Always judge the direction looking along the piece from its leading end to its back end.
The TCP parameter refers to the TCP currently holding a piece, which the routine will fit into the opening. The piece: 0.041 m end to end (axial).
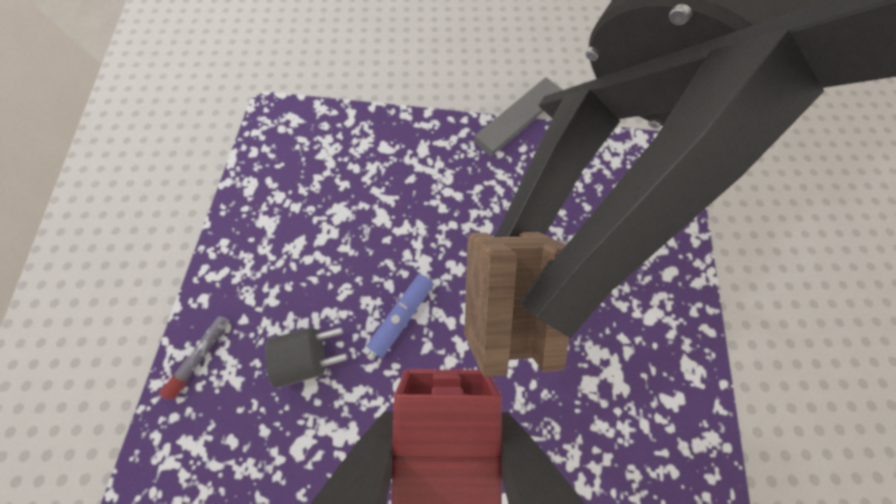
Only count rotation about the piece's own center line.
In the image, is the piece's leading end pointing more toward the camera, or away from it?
away

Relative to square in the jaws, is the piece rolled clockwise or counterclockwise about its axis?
counterclockwise
